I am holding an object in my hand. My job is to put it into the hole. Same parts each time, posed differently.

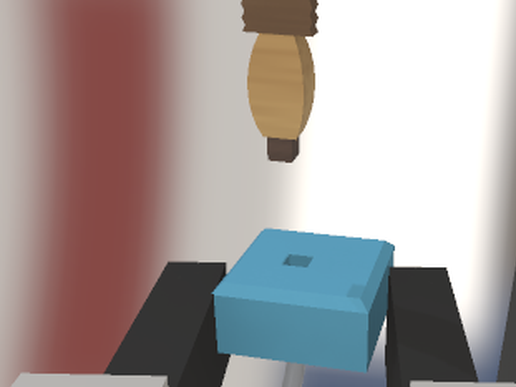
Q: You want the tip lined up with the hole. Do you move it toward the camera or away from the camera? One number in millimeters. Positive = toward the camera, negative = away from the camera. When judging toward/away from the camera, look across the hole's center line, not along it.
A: 3
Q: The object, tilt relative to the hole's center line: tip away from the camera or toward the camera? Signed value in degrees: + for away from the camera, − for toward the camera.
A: 3
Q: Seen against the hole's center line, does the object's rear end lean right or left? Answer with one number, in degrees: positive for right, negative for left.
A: 0
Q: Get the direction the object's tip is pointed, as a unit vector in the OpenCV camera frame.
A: [-0.02, 0.87, 0.50]

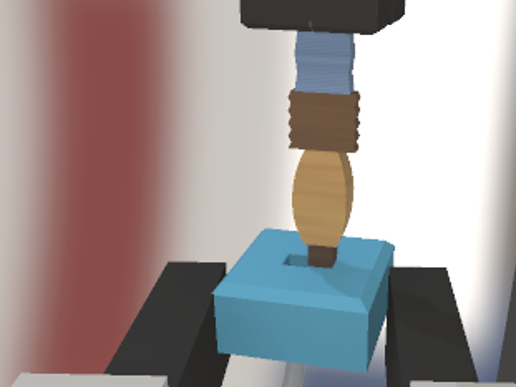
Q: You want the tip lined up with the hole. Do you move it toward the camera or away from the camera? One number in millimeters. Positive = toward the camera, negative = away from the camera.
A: -2
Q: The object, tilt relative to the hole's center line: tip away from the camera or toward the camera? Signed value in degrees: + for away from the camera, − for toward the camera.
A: -3
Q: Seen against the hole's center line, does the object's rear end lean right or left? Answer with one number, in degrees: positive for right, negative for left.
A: 1
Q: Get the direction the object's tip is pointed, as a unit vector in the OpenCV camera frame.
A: [-0.03, 0.91, 0.40]

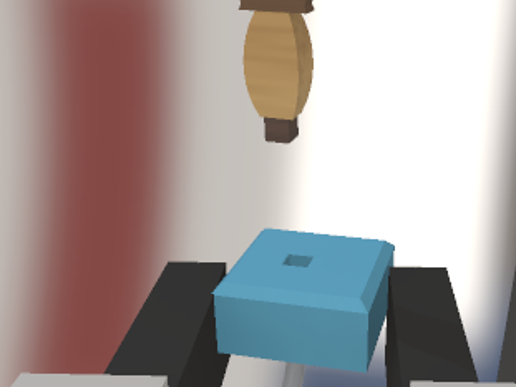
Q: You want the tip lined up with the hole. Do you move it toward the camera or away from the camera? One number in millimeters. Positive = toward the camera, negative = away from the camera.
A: 3
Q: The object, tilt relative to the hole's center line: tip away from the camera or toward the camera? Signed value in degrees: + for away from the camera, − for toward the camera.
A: 1
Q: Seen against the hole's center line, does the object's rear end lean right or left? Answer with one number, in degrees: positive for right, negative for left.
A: 0
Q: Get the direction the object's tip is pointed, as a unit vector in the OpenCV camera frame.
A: [-0.01, 0.88, 0.48]
